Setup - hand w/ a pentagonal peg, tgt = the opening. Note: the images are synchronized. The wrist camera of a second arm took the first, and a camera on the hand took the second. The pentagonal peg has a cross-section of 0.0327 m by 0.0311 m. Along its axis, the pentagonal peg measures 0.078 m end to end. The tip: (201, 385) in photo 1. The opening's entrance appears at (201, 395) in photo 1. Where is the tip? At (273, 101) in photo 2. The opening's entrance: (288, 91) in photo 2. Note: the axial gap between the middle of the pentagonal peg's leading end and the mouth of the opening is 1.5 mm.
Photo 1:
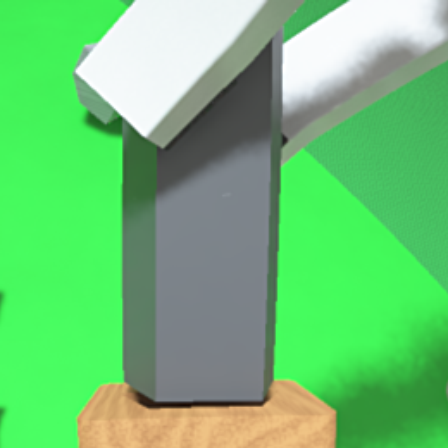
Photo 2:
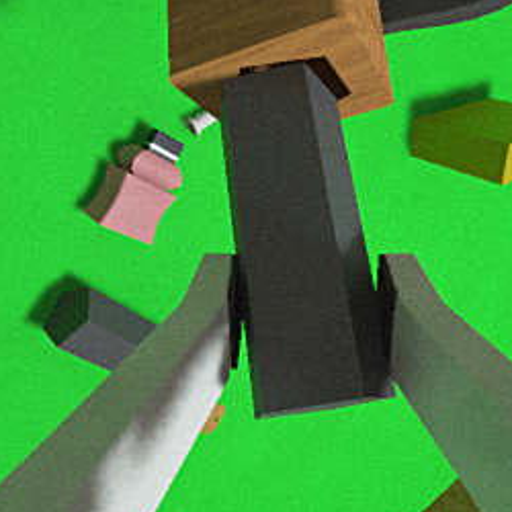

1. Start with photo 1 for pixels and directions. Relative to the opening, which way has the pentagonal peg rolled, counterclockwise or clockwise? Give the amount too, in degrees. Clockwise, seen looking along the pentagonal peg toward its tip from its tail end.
Counterclockwise, 3°

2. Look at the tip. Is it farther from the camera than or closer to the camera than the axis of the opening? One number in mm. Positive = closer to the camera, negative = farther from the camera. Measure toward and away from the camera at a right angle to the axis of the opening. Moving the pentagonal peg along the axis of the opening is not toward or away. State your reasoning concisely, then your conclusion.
Photo 1: tip at (201, 385), opening at (201, 395)
Photo 2: tip at (273, 101), opening at (288, 91)
Let g be the gap along the axis, d the offset away from photo 1's camera, and s the offset to the right in photo 1
s ≈ 0.0 mm
In photo 1 it looks 2.1 mm out along the axis: 0.99 g + 0.15 d = 2.1
In photo 2 it looks -4.2 mm across the axis (right is positive): -0.95 d - 0.32 s = -4.2
Solving: g = 1.5 mm, d = 4.4 mm
Final answer: -4.4

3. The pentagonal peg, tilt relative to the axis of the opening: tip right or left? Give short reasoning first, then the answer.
Tip at (201, 385)
50 mm back along its center line: (205, 142)
If it were straight, that would be at (198, 146)
The difference has a component of 7.5 px right
At about 5.05 px/mm, that's 7.5 / 5.05 = 1.5 mm
Its tail end leans asin(1.5 / 50) = 2° that way, so its tip points left
Final answer: Left

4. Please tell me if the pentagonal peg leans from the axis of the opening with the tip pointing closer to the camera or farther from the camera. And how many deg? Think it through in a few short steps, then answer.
If it were straight, the pentagonal peg would be seen about 82° from end-on
It's seen about 78° from end-on
Its tail end leans 82 - 78 = 4° closer to the camera, so its tip points farther from the camera
Final answer: Farther, 4°
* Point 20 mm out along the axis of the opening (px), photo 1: (200, 296)
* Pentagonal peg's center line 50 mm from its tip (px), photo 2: (302, 282)
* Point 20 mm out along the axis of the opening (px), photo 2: (295, 161)
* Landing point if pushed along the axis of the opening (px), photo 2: (273, 96)
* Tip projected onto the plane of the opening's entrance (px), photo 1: (201, 392)

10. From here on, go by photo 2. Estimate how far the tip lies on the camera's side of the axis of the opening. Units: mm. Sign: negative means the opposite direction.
-1.4
